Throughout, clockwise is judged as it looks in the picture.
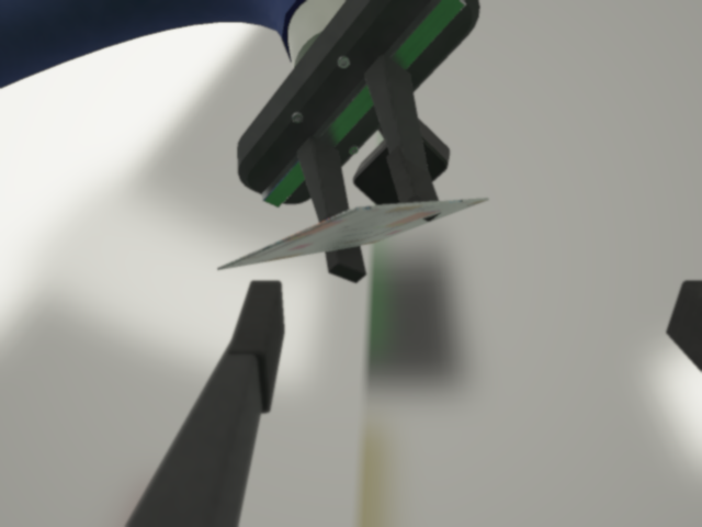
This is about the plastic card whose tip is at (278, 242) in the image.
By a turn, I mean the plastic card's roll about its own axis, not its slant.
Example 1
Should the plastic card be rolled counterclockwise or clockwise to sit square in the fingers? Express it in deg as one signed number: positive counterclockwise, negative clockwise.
18
